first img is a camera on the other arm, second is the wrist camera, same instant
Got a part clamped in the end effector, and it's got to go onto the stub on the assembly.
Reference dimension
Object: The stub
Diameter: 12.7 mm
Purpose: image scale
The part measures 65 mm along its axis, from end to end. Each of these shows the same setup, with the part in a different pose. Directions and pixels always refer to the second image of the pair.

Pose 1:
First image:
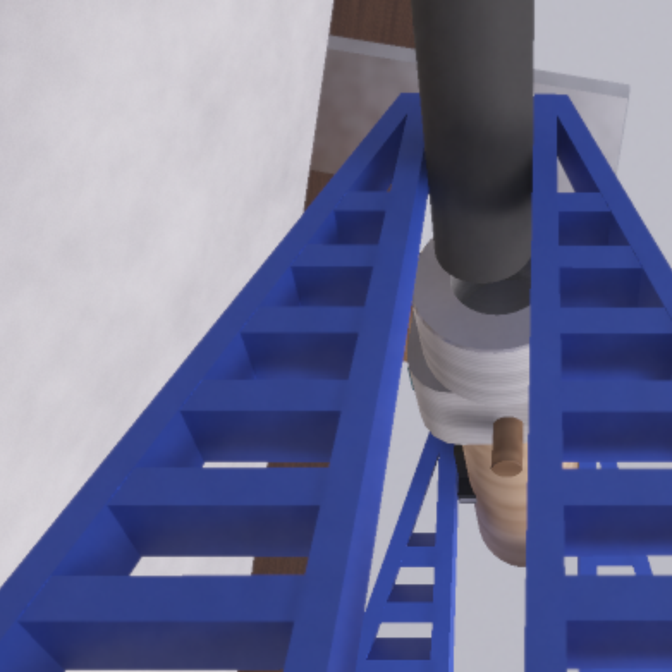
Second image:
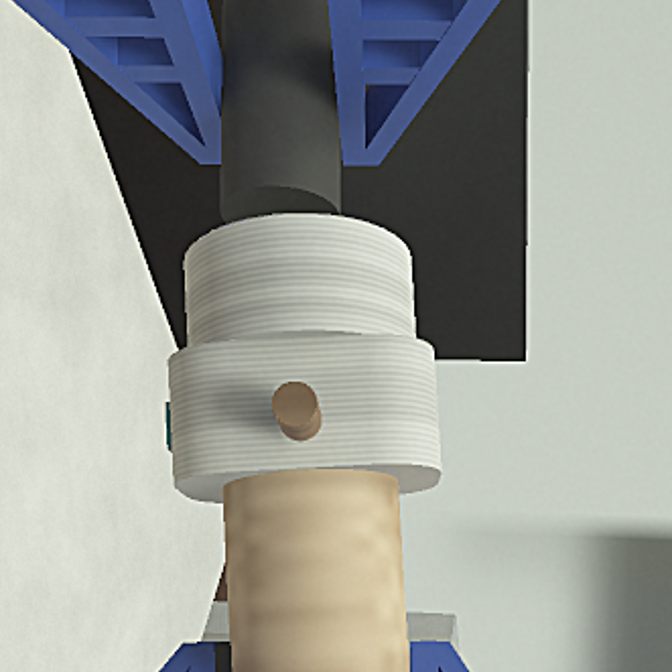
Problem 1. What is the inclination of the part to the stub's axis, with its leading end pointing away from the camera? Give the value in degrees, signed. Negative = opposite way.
-1.2

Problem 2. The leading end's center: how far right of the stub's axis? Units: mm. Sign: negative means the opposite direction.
2.0

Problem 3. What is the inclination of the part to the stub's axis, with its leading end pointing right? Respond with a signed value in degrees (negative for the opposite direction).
-3.4

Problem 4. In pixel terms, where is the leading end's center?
[298, 262]

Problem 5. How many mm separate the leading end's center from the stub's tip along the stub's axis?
5.2 mm

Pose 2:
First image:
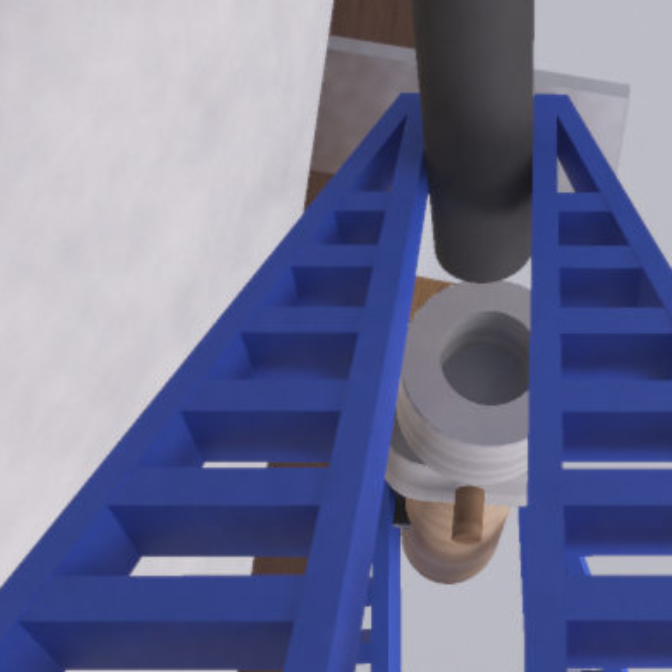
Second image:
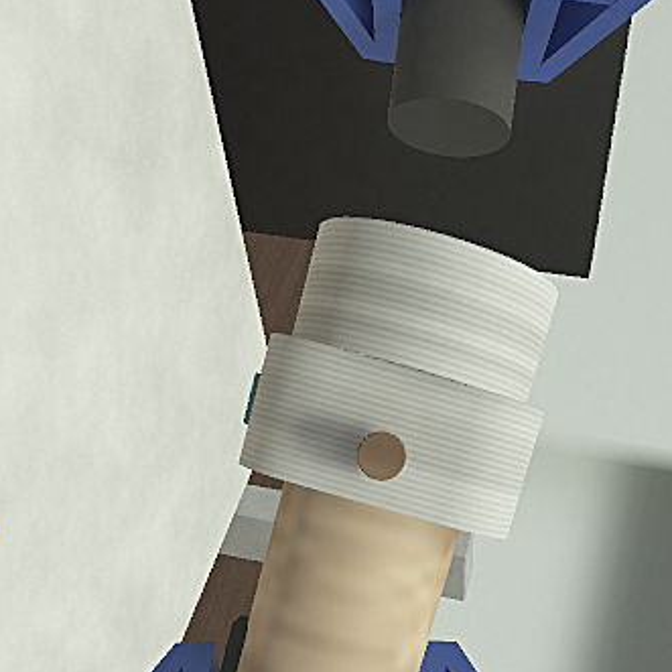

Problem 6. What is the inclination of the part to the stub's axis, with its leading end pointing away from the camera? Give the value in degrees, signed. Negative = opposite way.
-7.8

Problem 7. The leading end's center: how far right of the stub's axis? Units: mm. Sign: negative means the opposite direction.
0.7

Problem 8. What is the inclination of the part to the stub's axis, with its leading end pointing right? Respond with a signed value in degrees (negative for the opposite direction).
8.6

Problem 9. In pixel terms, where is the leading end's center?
[440, 260]

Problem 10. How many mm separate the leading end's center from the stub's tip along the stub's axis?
15.2 mm

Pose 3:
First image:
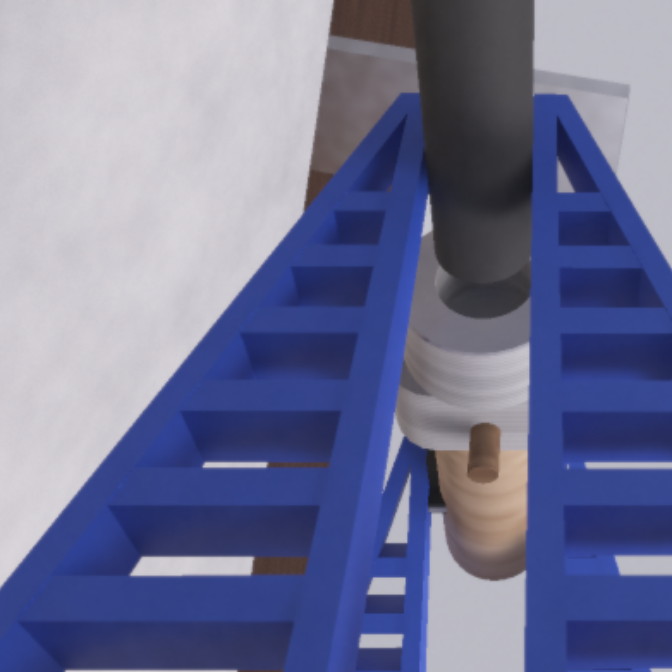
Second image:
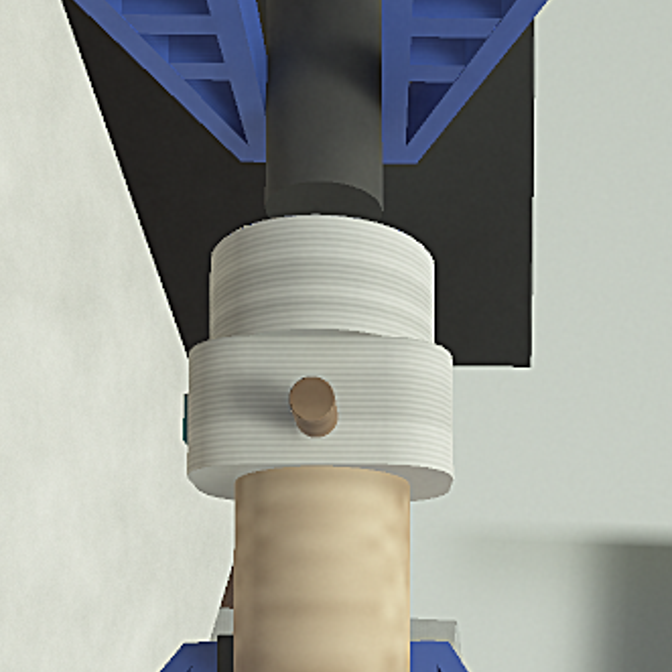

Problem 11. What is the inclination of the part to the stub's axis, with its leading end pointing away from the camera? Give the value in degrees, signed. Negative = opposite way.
0.0

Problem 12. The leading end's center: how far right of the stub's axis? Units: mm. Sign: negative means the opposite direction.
0.0

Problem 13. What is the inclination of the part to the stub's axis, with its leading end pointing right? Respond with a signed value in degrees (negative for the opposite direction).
0.0

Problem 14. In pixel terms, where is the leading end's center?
[323, 266]

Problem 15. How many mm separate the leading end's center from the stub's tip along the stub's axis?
6.2 mm

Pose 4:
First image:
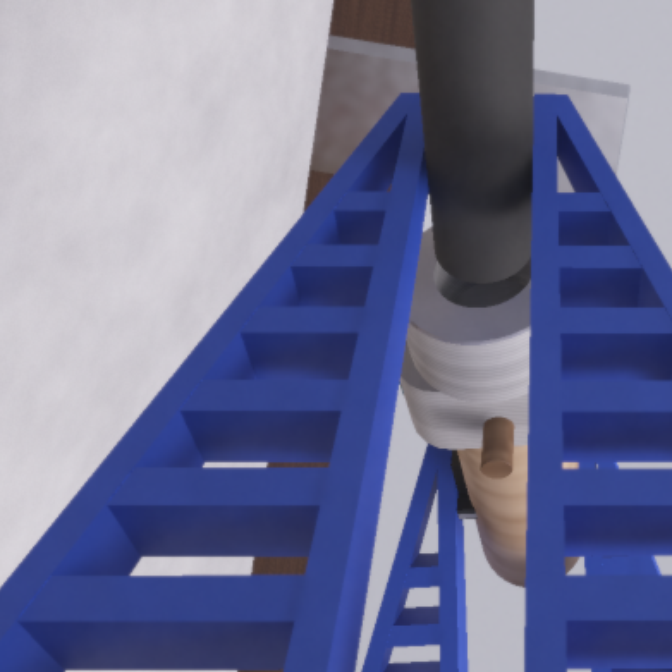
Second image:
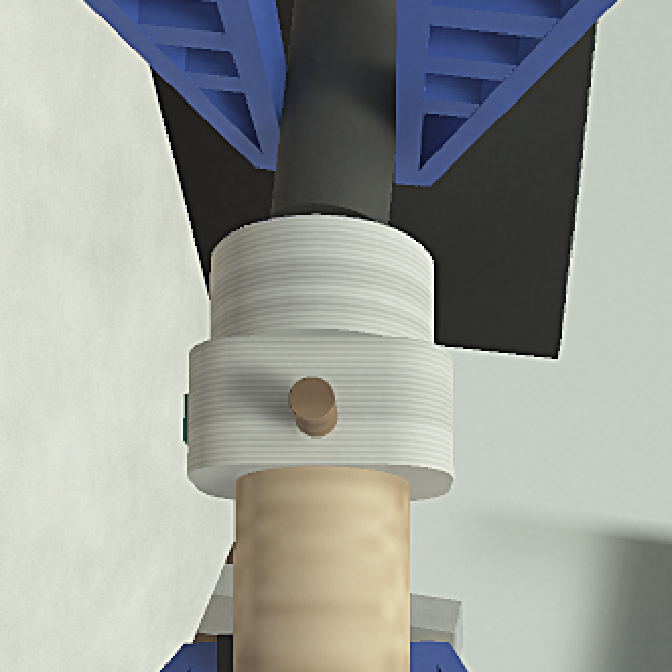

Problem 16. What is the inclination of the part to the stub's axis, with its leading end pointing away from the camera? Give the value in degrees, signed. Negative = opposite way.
2.4

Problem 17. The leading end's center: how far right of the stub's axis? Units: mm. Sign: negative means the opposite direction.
-0.1

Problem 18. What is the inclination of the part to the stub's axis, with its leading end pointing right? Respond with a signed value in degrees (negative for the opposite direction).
-5.7

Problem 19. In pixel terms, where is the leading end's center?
[323, 266]

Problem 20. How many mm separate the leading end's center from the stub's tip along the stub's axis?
4.1 mm
